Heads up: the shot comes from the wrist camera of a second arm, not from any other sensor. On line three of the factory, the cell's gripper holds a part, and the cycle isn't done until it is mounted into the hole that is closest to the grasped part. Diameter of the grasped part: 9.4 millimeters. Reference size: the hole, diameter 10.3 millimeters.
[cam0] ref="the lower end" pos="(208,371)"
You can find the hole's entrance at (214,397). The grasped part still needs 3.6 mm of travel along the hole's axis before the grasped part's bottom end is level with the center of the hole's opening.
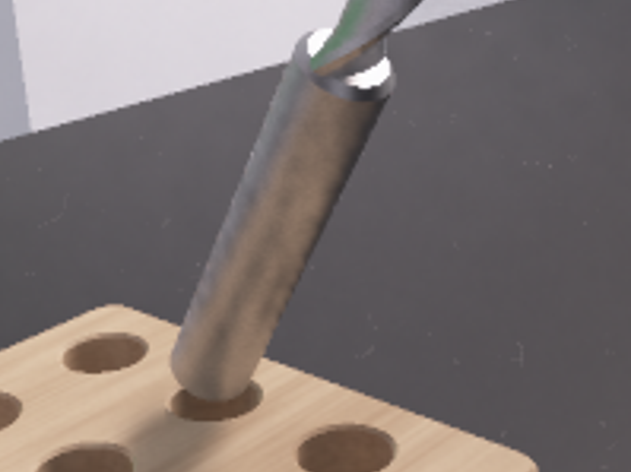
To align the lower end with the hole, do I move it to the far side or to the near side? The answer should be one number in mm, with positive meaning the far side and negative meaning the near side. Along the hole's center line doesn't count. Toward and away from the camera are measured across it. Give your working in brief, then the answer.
Lower end at (208,371), hole at (214,397)
Gap along the axis ≈ 3.6 mm
Pushed straight in, it lands at (210,400)
Its miss has a component of 2.4 px to the near side
Scale that way ≈ 4.17 px/mm
Offset = 2.4 / 4.17 = 0.6 mm
=> +0.6
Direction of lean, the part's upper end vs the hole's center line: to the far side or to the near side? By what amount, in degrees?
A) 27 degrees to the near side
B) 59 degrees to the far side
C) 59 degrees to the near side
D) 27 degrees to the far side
A
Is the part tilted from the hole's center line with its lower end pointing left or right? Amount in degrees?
left, 18 degrees
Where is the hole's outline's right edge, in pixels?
(259,393)
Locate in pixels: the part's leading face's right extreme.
(240,375)
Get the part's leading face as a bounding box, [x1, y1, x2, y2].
[176, 345, 240, 398]
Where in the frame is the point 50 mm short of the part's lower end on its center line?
(362,27)
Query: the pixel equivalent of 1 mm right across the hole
8.8
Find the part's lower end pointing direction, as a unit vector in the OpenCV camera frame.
[-0.32, 0.61, 0.72]
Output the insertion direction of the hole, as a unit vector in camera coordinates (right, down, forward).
[0.04, 0.90, 0.43]
